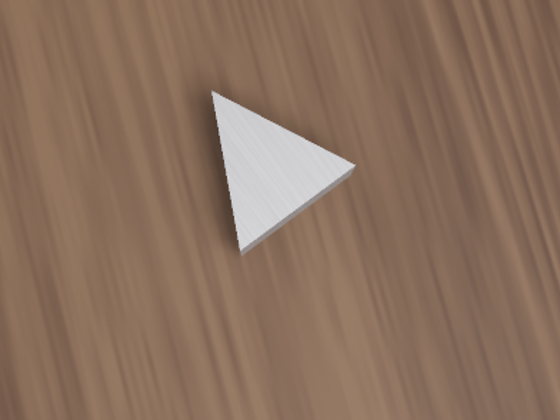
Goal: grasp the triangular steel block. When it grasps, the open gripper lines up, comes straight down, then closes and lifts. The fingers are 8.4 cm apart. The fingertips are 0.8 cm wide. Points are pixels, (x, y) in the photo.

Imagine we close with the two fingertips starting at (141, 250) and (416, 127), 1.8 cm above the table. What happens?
It's held firmly, and lifts cleanly.
